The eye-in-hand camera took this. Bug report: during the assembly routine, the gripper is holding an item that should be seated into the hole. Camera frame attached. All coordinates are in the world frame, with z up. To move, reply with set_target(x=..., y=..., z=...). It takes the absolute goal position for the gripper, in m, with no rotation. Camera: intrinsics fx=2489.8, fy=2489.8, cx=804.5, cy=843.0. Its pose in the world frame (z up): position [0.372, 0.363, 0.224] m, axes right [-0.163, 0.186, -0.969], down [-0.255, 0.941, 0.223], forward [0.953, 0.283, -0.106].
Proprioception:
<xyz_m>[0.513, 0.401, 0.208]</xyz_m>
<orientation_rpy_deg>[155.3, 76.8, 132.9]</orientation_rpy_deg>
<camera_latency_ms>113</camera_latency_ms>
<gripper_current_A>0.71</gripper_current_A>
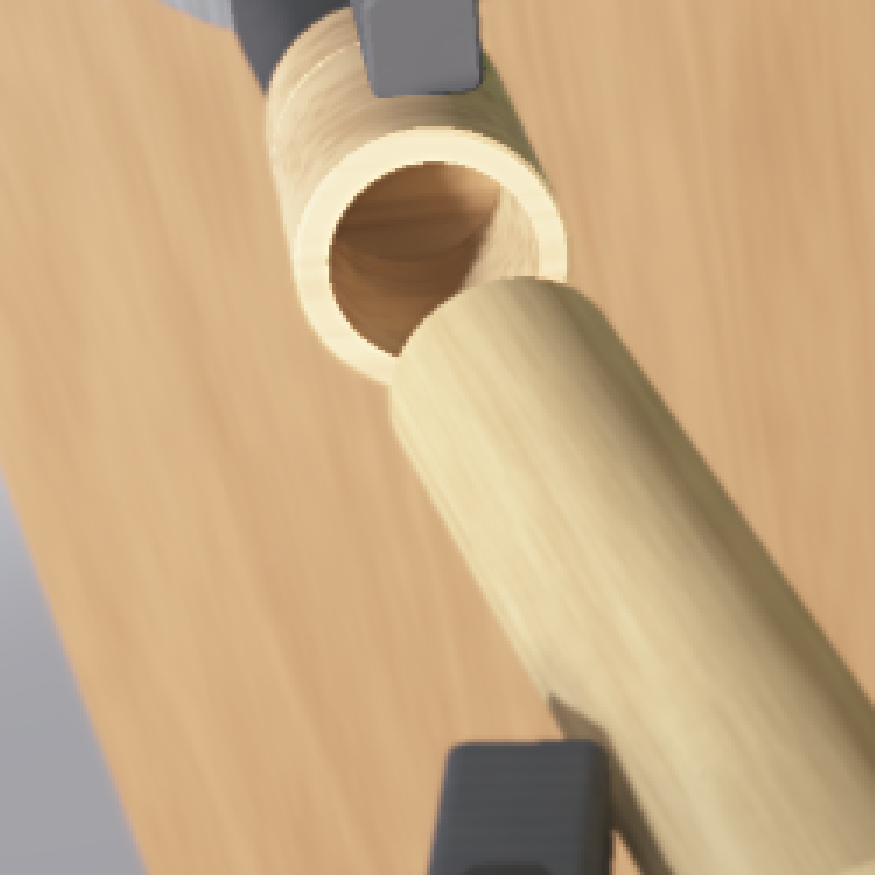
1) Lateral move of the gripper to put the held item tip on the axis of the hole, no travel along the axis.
set_target(x=0.514, y=0.404, z=0.210)

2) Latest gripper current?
0.71 A
